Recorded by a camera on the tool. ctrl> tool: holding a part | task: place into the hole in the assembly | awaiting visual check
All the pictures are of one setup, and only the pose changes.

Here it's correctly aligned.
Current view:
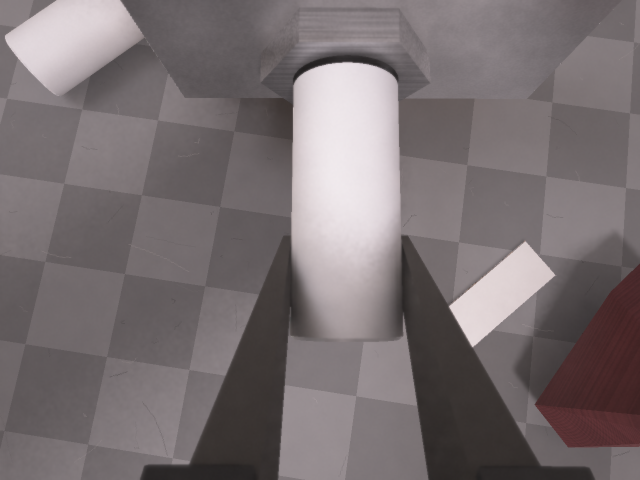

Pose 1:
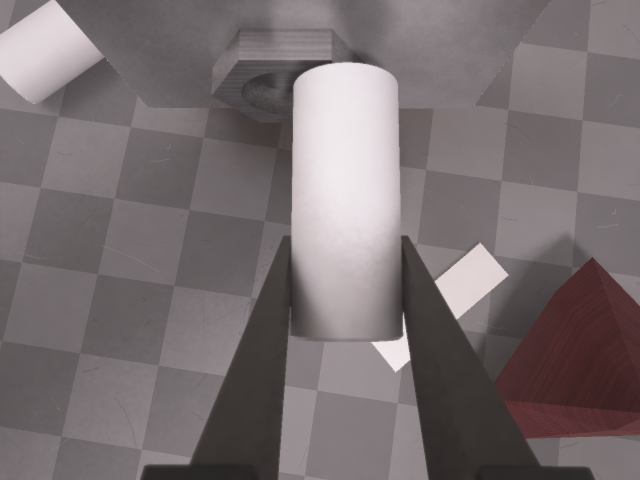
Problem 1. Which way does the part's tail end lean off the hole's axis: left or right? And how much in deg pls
0°
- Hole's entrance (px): [290, 95]
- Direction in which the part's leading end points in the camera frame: [0.00, -0.99, 0.15]

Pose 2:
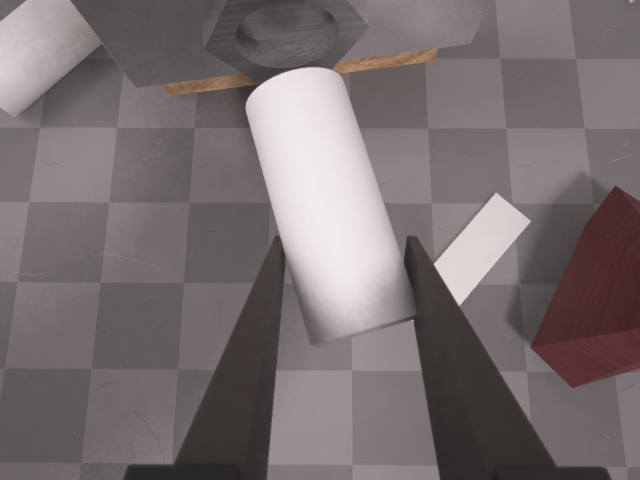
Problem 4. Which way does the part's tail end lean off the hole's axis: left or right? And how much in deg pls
Right, 8°
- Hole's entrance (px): [287, 38]
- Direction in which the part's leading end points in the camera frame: [-0.28, -0.94, 0.21]

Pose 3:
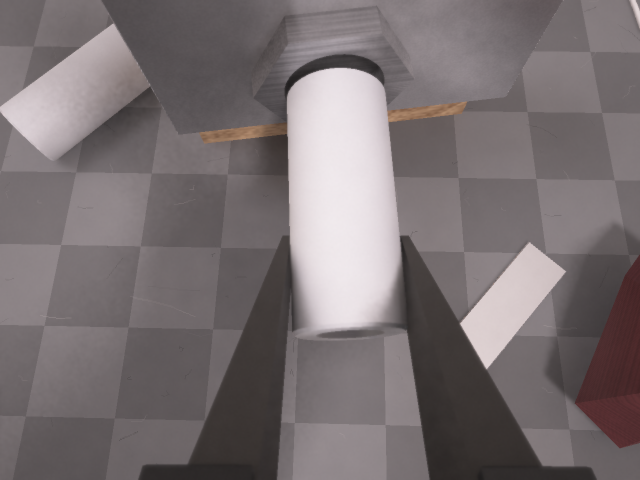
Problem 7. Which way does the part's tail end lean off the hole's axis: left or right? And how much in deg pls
Left, 5°
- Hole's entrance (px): [334, 88]
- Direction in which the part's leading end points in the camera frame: [-0.04, -0.95, 0.32]

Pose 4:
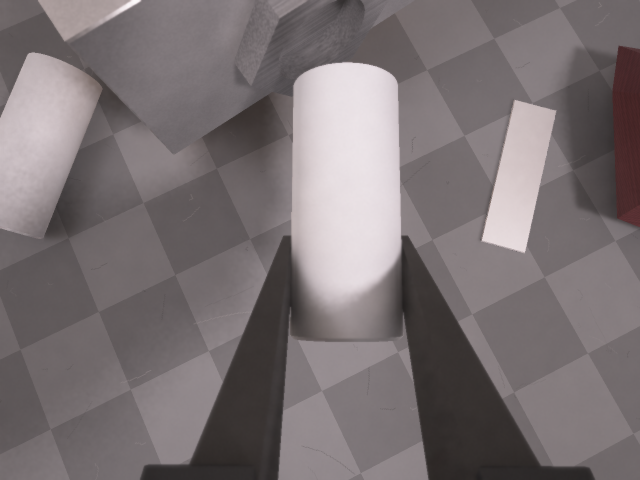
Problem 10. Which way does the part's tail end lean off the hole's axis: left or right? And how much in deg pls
Left, 33°
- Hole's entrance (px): [321, 41]
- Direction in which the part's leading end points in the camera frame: [0.00, -0.99, 0.15]

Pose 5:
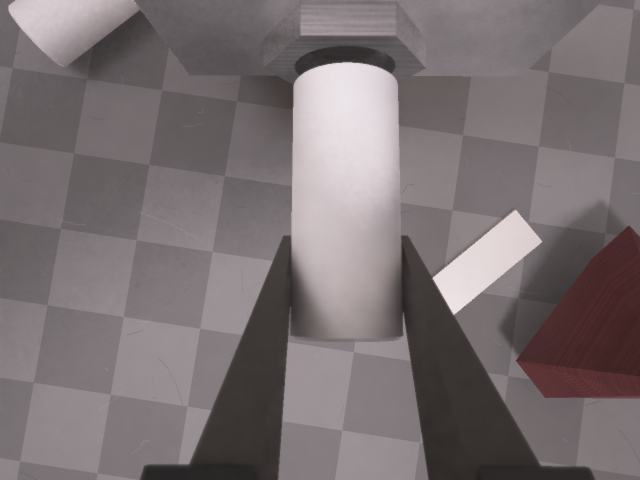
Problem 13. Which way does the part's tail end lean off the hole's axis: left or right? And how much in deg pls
0°
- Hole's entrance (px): [344, 68]
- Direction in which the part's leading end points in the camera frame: [0.00, -0.99, 0.15]

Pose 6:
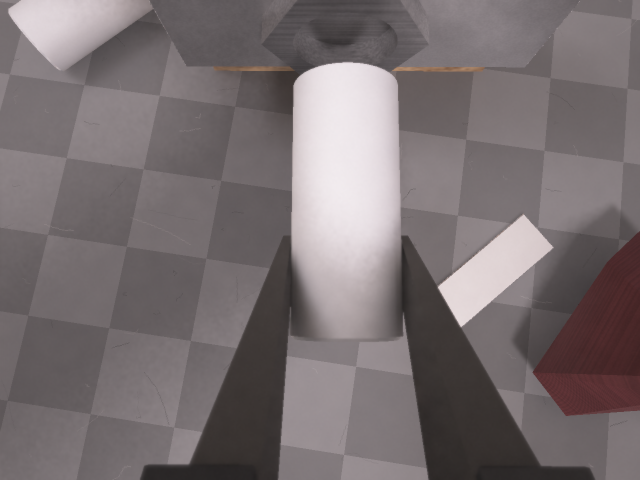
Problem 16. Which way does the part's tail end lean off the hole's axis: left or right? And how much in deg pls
0°
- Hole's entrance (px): [345, 44]
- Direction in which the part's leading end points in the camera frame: [0.00, -0.99, 0.15]

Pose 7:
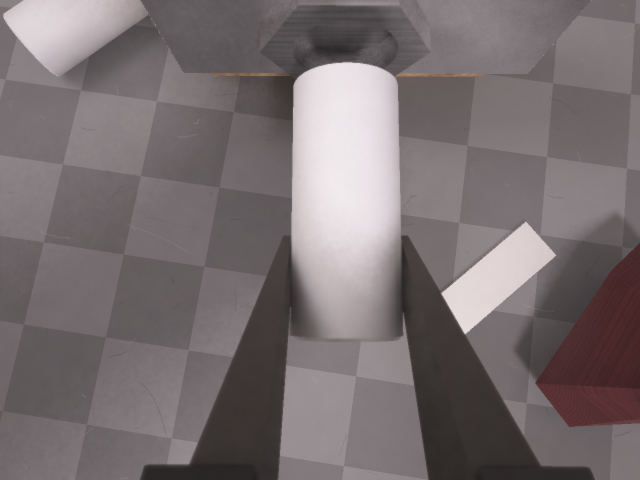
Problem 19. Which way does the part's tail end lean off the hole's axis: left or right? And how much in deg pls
0°
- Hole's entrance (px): [345, 52]
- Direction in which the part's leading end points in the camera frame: [0.00, -0.99, 0.15]
